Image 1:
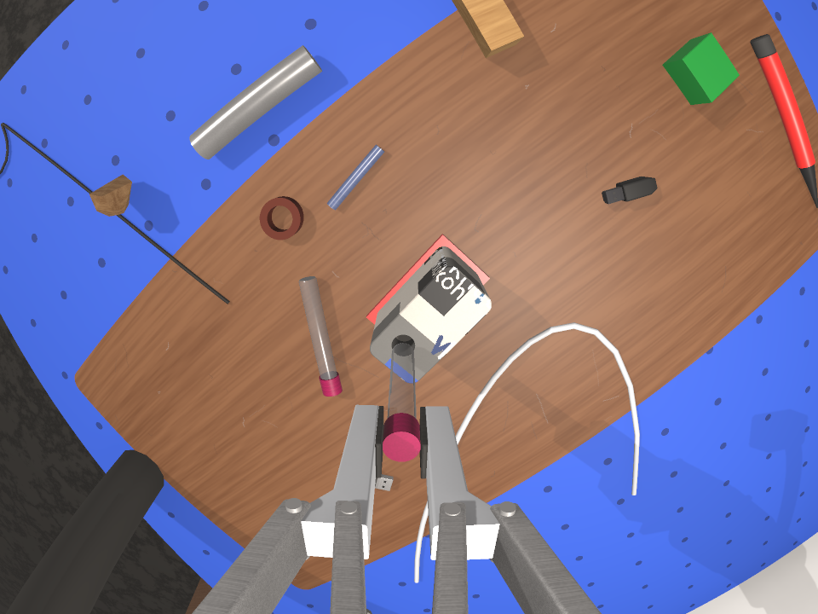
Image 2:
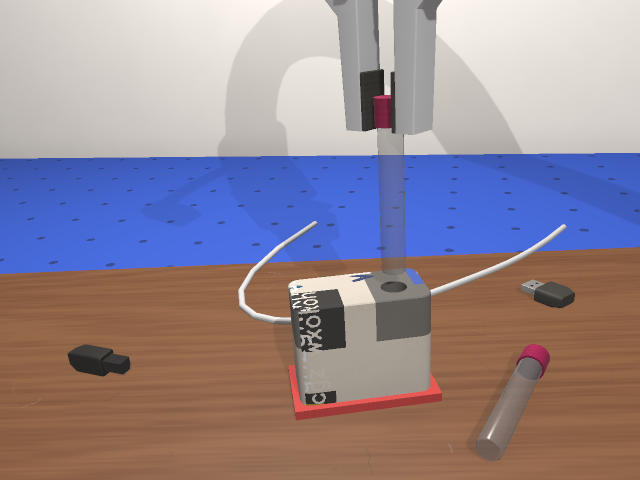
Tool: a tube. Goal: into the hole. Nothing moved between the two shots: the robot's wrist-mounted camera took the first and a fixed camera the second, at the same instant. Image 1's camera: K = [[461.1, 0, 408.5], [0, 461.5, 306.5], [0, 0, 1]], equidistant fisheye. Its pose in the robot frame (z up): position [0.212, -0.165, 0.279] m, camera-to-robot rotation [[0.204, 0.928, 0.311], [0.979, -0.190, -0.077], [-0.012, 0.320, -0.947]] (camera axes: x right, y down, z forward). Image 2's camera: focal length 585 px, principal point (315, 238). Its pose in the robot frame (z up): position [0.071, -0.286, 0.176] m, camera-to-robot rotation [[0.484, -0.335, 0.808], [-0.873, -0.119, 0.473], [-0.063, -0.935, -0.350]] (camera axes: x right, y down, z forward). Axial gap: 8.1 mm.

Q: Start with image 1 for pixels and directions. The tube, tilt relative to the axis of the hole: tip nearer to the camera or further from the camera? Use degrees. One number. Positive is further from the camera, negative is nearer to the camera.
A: -1

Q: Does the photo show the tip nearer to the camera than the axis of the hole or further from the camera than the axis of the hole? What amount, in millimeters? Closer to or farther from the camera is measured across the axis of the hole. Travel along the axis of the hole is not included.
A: 0.2 mm further

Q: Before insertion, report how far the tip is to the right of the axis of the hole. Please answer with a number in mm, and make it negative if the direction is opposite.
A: 0.0
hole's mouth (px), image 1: (403, 345)
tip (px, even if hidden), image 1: (402, 352)
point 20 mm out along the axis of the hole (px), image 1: (402, 362)
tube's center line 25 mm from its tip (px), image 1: (402, 375)
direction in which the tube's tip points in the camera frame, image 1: [0.00, -0.33, 0.94]
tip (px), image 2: (393, 270)
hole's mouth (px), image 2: (393, 286)
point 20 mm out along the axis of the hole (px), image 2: (393, 247)
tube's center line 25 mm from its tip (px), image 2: (392, 220)
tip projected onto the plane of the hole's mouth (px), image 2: (394, 286)
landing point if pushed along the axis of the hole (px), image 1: (403, 346)

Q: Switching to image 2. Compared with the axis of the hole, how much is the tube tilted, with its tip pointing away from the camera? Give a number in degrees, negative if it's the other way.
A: -1

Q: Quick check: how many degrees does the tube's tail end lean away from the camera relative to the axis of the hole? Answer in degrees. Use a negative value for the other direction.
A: 1
